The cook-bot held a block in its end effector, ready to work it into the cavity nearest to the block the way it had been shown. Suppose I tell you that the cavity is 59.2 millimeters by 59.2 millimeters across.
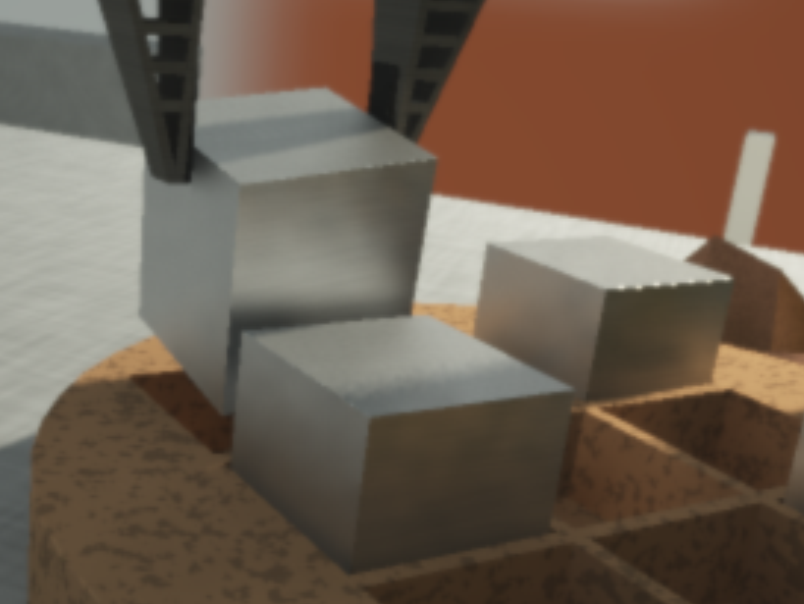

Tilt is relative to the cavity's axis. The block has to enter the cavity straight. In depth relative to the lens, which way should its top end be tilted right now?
Away from the lens
